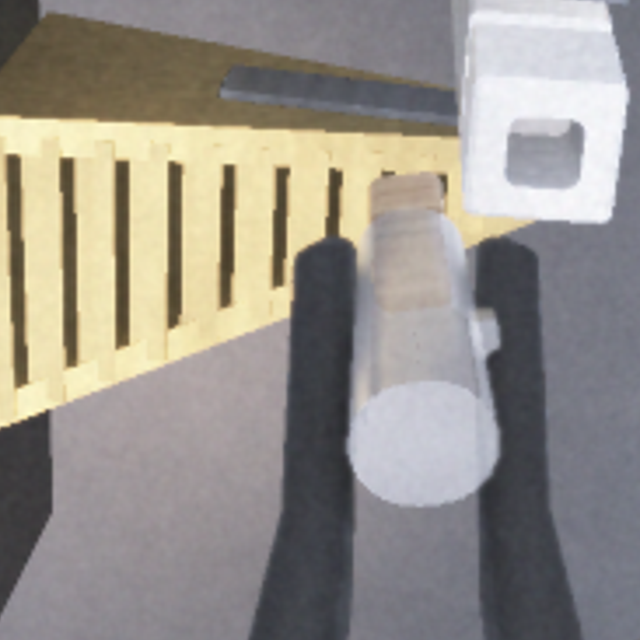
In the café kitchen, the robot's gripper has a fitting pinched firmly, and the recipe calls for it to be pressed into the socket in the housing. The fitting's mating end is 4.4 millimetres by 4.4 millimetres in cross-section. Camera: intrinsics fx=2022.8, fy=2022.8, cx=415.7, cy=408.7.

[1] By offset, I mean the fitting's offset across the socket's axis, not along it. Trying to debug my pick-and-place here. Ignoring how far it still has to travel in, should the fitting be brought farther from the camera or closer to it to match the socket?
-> Closer
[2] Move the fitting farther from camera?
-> No
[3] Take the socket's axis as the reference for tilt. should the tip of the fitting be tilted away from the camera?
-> no
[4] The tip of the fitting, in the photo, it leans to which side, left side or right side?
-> left
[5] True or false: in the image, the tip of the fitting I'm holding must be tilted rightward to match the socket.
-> True
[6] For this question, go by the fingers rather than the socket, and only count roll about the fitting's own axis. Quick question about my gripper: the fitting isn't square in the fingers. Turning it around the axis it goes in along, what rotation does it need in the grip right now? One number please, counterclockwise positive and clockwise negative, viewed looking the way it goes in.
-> -6°
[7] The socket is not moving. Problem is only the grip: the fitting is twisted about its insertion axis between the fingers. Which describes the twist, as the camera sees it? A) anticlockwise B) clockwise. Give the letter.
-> A
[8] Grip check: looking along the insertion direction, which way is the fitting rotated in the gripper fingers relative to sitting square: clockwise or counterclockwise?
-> Counterclockwise
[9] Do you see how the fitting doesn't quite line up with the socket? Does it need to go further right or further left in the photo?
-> It needs to go further right.
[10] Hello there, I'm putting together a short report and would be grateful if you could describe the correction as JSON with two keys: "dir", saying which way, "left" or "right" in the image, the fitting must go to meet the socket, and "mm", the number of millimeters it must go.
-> {"dir": "right", "mm": 8.5}
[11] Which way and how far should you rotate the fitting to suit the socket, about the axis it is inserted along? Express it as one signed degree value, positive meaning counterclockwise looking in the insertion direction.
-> -10°
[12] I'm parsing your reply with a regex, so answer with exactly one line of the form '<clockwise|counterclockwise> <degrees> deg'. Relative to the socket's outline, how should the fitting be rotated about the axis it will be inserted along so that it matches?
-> clockwise 10 deg
